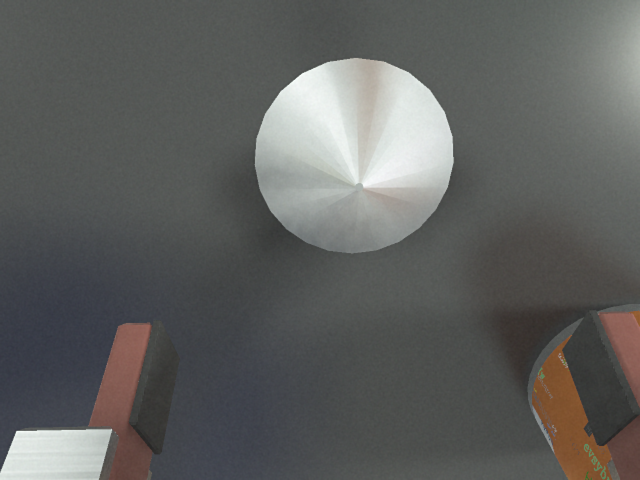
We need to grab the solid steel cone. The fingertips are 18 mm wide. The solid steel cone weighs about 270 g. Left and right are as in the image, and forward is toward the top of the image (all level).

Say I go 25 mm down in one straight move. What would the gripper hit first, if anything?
Nothing
